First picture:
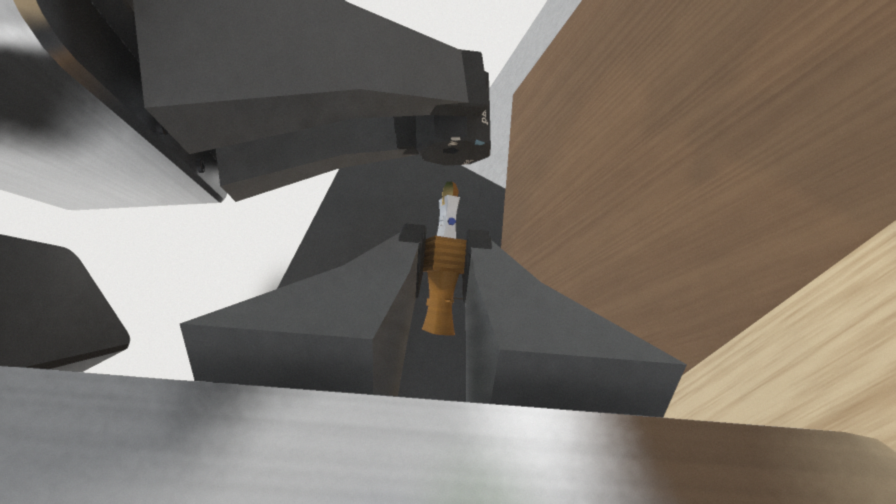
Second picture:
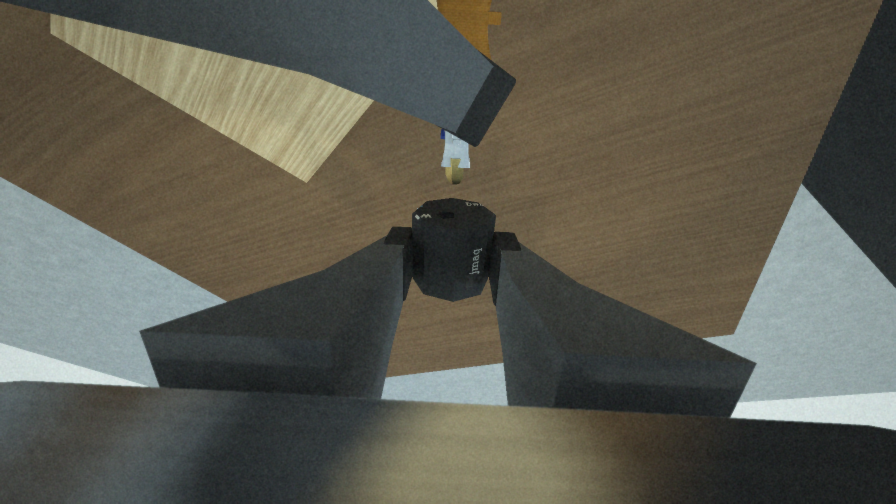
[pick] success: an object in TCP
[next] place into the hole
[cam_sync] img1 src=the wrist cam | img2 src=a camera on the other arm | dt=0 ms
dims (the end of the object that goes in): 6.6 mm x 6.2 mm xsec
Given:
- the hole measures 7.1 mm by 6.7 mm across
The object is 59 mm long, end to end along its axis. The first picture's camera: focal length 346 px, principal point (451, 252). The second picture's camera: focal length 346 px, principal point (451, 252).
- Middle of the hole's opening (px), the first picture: (450, 150)
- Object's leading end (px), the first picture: (450, 183)
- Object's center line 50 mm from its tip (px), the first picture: (439, 307)
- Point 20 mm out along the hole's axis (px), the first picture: (451, 200)
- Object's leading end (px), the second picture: (454, 182)
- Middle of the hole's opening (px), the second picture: (446, 215)
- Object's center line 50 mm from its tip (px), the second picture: (463, 9)
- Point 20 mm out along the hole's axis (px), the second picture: (448, 161)
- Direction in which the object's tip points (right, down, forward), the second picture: [-0.04, 0.81, 0.59]
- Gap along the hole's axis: 12 mm
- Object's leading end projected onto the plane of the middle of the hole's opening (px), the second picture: (452, 214)
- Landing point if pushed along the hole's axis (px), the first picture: (450, 153)
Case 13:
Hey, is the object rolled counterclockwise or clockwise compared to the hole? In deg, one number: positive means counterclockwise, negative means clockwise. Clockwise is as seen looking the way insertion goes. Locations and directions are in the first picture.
-6
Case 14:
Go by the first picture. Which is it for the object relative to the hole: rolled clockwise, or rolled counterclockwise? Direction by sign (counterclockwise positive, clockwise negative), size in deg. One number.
-6
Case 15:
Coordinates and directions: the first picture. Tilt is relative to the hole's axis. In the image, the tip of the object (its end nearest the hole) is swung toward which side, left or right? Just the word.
right
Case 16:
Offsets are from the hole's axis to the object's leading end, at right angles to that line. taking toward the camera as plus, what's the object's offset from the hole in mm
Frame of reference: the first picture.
-3 mm
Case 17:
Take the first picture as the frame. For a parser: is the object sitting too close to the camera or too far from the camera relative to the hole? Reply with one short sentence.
It is too far from the camera.
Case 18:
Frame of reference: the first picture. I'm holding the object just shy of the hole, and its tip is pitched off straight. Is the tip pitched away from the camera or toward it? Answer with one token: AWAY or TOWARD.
AWAY
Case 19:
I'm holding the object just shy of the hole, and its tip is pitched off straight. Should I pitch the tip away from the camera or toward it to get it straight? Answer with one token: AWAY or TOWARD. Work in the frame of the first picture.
TOWARD
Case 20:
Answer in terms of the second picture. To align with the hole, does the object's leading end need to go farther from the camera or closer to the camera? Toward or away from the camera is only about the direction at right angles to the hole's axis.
Closer
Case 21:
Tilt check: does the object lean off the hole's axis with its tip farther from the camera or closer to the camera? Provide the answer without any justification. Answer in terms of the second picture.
Farther
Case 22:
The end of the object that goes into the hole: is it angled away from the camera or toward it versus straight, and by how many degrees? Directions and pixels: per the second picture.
Away from the camera, 6°
